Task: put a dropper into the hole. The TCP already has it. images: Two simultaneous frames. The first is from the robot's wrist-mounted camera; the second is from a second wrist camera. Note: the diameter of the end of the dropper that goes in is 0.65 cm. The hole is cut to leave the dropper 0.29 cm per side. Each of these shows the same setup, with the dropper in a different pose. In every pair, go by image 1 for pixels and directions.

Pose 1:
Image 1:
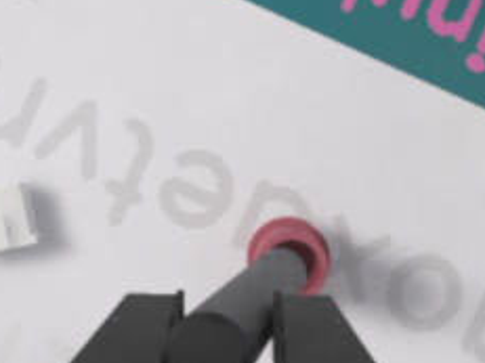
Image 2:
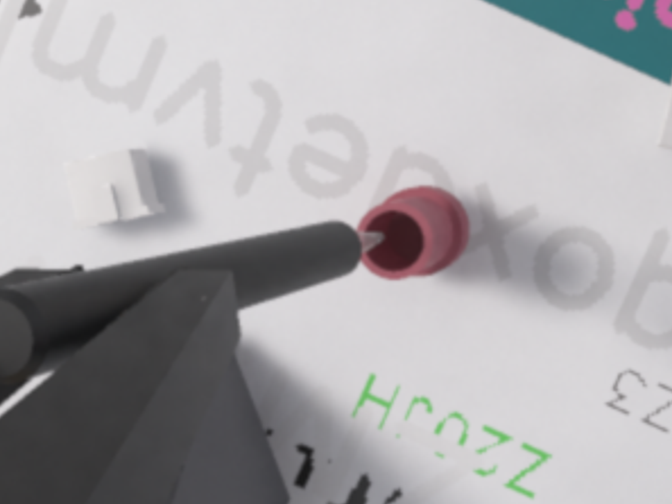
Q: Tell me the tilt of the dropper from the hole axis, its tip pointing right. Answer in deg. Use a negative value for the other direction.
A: 8
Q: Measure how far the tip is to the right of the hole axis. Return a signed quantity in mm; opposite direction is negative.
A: -0.8
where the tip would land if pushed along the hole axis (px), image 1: (288, 261)

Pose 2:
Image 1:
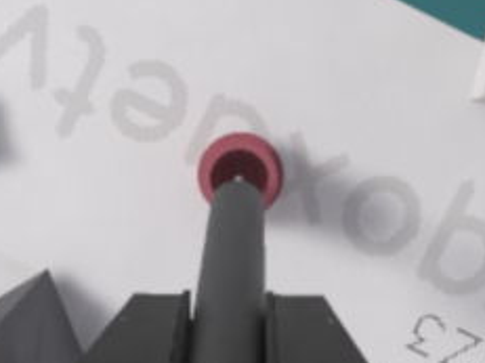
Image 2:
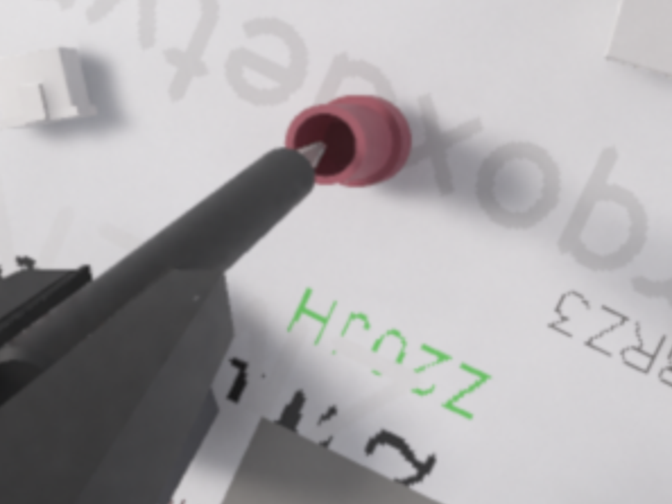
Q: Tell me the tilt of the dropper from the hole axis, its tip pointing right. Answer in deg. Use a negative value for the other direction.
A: 0
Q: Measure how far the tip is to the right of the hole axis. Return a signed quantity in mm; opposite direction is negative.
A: 0.0
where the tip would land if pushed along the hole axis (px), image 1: (239, 178)

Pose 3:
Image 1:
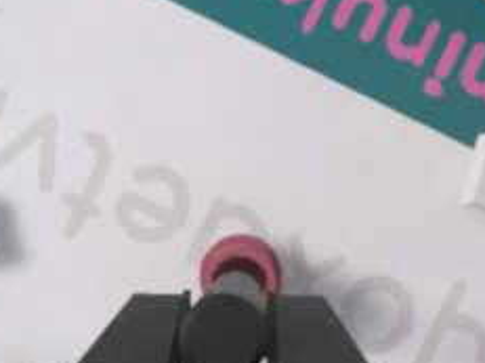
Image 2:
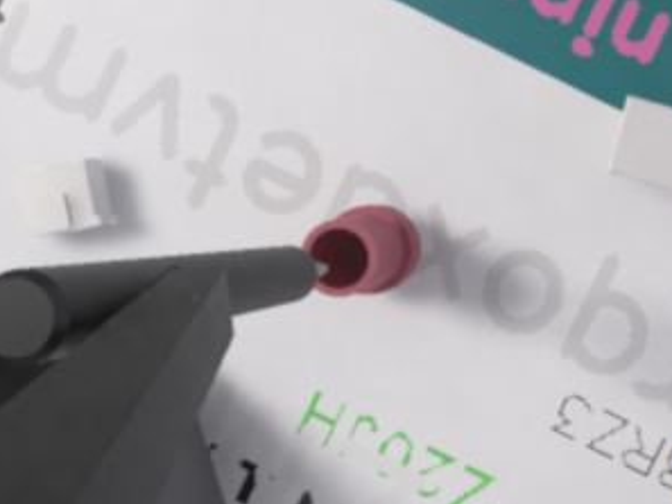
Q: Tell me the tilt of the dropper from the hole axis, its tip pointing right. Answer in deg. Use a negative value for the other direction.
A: 0
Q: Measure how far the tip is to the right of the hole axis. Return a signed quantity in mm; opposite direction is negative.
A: -0.5
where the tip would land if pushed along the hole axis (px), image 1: (237, 290)

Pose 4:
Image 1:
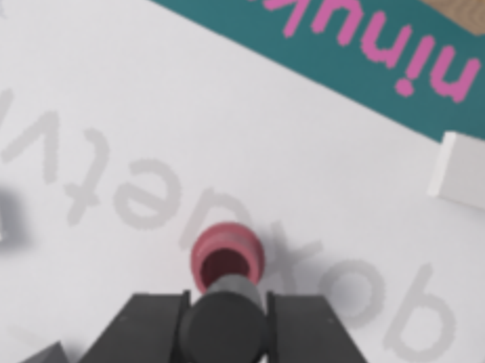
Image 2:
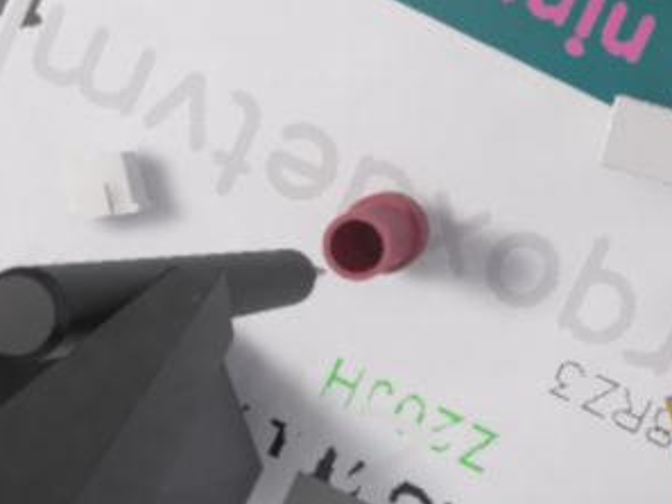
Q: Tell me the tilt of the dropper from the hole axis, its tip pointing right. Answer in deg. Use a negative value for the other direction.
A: 0
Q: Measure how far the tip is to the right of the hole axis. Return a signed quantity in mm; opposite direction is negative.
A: 2.9
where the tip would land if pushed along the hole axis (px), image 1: (237, 274)

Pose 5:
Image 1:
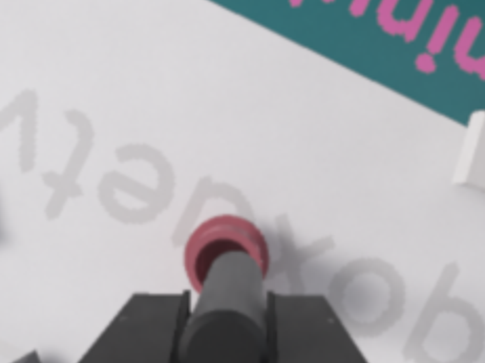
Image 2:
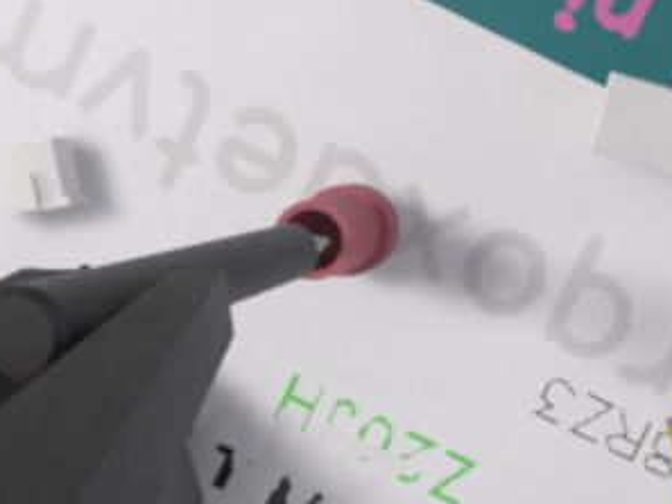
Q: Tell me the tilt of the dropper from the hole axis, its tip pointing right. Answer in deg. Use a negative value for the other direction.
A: 0
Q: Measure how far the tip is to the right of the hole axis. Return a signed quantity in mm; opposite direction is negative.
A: 2.8
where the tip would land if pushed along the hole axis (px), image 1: (237, 267)

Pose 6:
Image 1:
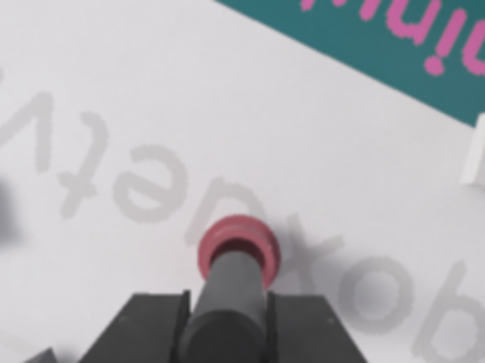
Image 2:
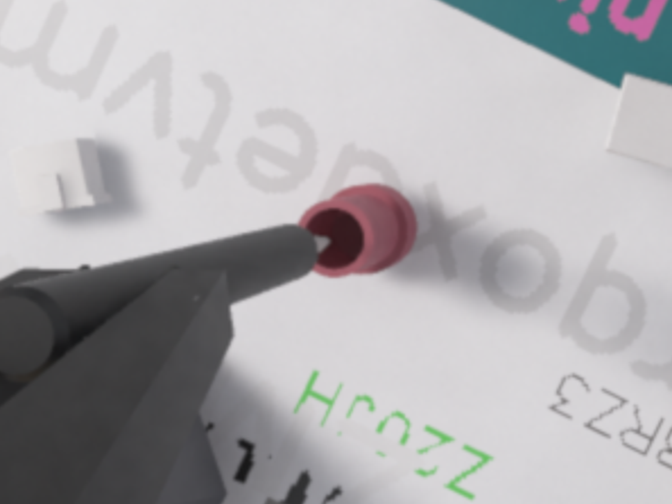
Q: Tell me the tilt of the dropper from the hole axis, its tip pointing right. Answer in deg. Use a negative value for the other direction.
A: 0
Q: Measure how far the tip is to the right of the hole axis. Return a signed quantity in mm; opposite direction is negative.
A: 0.0
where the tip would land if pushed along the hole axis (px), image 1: (237, 265)
